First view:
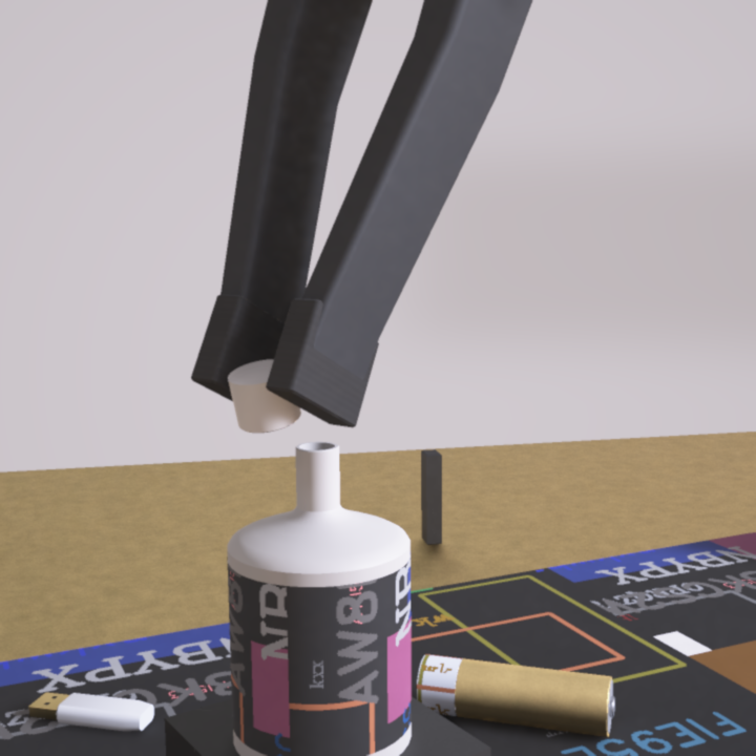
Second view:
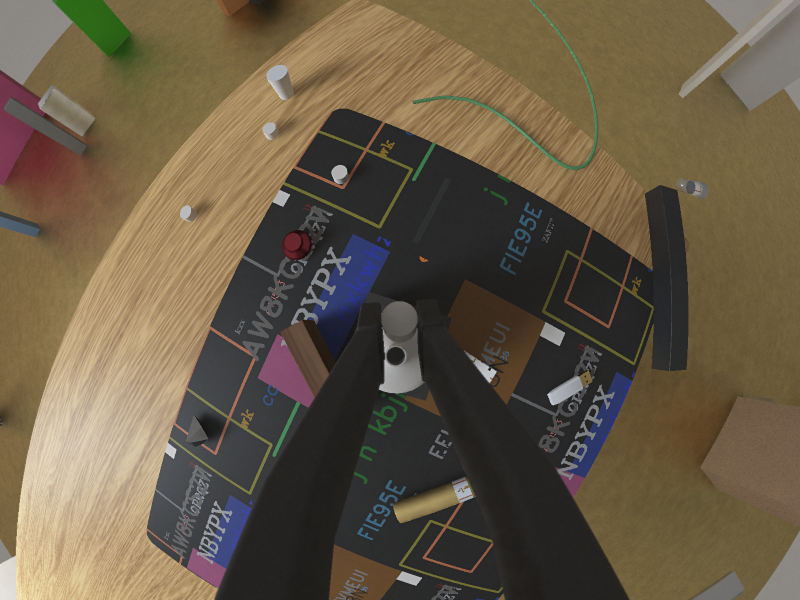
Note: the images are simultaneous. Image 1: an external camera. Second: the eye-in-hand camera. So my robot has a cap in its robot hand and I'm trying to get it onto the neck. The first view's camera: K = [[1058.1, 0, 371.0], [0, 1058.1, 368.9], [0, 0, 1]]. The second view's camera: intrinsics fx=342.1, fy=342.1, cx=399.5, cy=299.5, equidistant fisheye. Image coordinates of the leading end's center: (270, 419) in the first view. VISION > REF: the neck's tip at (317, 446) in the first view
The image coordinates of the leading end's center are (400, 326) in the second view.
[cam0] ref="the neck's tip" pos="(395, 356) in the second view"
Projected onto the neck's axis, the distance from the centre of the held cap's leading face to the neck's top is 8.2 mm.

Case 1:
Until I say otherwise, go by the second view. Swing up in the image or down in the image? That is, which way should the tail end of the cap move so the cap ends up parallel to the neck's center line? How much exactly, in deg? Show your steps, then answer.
Leading end at (400, 326)
10 mm back along its center line: (399, 319)
If it were straight, that would be at (400, 326)
The difference has a component of 6.6 px up in the image
At about 2.55 px/mm, that's 6.6 / 2.55 = 2.6 mm
Its tail end leans asin(2.6 / 10) = 15° that way, so its leading end points down in the image
So: down, 15°
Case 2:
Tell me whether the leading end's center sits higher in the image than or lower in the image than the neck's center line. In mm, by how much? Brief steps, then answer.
Leading end at (400, 326), neck at (395, 356)
Gap along the axis ≈ 8.2 mm
Pushed straight on, it lands at (400, 326)
Its miss has a component of 29.9 px up in the image
Scale that way ≈ 2.25 px/mm
Offset = 29.9 / 2.25 = 13.3 mm
So: higher, 13.3 mm
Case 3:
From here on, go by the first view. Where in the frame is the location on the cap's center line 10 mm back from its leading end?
(261, 378)
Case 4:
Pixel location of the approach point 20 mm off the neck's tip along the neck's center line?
(315, 360)
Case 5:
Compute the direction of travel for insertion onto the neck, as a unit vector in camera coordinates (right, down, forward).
[0.01, 0.99, 0.15]
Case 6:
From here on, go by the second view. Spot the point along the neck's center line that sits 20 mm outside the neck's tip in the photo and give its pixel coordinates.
(395, 360)
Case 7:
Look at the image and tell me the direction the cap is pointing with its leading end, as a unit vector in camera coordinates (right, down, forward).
[0.03, 0.34, 0.94]
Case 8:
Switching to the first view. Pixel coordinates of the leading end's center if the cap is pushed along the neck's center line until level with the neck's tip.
(270, 455)
